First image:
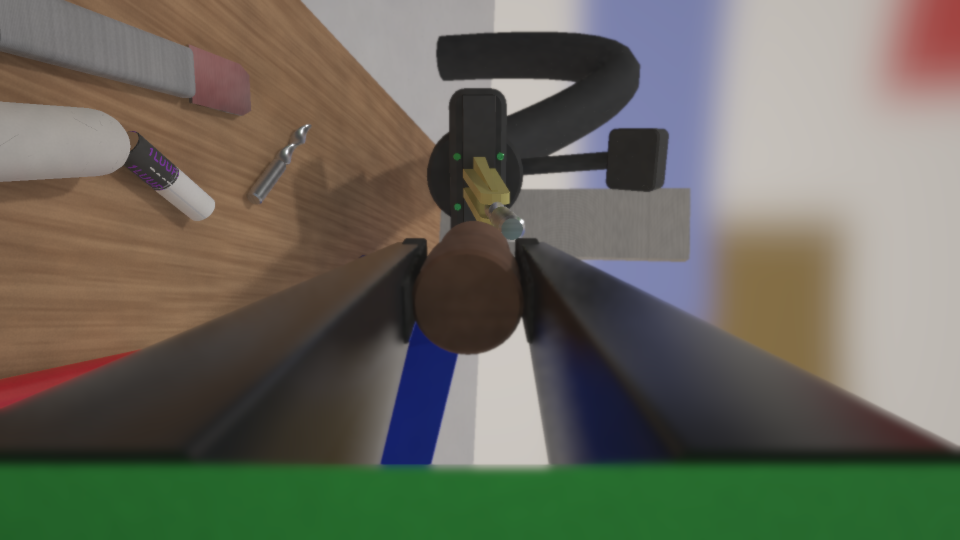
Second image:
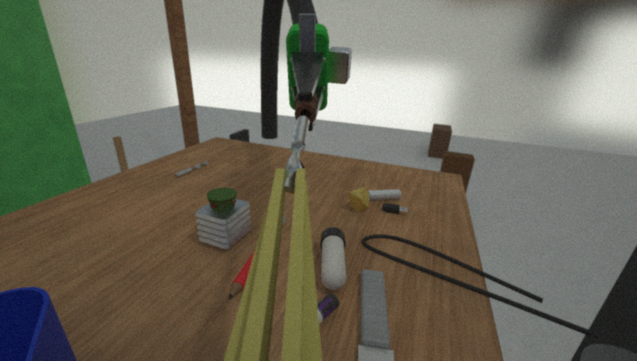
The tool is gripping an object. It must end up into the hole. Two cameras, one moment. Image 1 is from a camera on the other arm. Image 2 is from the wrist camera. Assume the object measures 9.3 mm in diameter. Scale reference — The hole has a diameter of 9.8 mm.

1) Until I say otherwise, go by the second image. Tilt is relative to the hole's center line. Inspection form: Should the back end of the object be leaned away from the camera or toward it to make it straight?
The back end should be leaned 5° toward the camera.

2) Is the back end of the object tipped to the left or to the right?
left

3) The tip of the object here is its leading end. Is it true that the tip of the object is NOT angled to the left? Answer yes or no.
yes

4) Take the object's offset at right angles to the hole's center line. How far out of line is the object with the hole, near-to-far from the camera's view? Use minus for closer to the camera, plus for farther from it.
-11.4 mm

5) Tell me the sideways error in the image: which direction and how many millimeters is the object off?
Left, 1.4 mm
